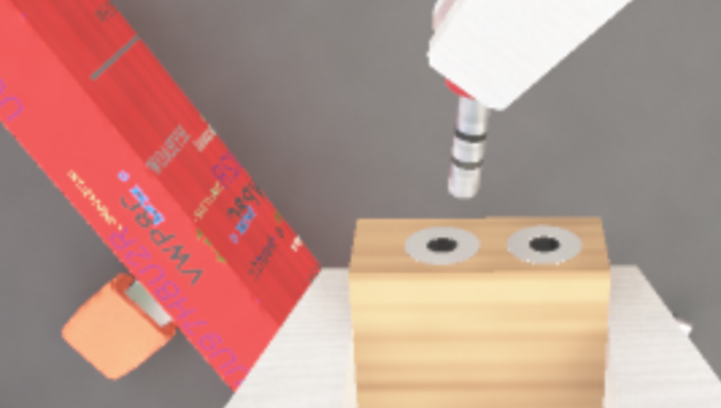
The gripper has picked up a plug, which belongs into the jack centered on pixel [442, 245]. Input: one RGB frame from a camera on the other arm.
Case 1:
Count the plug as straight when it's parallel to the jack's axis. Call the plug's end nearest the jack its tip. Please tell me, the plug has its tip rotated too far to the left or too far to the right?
Too far to the left.
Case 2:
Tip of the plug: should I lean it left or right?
Right.
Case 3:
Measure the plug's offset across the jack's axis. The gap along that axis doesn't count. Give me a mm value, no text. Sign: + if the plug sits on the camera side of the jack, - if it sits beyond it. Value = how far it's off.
6.1
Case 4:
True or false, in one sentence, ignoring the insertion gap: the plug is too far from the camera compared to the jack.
False, it is not too far from the camera.
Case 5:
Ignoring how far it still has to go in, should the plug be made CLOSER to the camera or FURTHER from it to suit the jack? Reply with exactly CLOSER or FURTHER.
FURTHER
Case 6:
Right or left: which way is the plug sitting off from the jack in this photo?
right
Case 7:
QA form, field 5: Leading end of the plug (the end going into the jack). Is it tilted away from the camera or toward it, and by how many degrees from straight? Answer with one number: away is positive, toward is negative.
5°
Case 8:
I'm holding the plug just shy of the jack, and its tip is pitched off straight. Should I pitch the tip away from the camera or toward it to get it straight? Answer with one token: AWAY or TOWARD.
TOWARD
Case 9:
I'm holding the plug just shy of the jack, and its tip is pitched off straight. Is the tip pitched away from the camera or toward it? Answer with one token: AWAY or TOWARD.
AWAY
